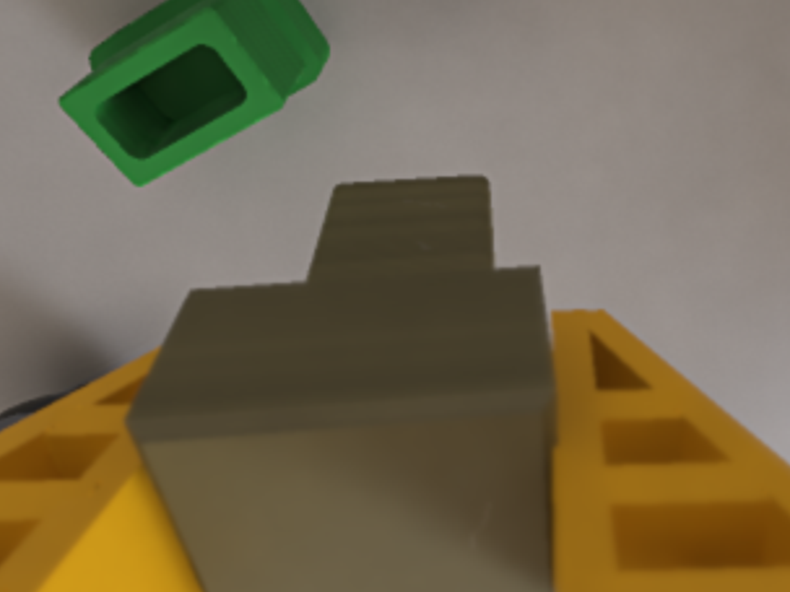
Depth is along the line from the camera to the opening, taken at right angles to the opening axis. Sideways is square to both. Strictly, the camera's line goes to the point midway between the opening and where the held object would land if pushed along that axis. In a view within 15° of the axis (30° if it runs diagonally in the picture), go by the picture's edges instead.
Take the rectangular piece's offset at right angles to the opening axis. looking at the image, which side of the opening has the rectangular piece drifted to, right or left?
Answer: right
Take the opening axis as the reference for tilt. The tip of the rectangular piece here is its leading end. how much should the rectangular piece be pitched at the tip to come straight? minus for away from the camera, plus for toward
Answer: +1.6°
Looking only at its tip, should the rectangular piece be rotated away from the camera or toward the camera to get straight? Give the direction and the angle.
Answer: Toward the camera, 1.6°
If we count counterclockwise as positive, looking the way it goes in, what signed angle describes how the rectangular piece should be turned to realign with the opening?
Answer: 25.8°
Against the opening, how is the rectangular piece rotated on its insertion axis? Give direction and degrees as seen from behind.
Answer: Clockwise 25.8°
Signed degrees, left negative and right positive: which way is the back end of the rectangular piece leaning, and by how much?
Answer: +1.8°
